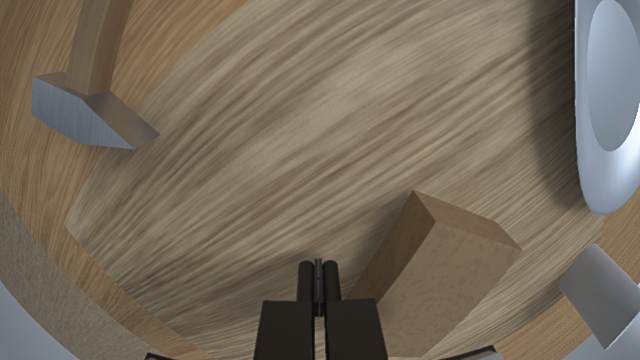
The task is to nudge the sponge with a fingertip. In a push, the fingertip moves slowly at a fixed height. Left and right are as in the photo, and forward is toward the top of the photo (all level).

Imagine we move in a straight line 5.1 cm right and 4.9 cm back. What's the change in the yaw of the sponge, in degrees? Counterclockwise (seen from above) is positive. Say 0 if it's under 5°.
40

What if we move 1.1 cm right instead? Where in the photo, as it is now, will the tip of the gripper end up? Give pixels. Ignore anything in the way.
(341, 264)
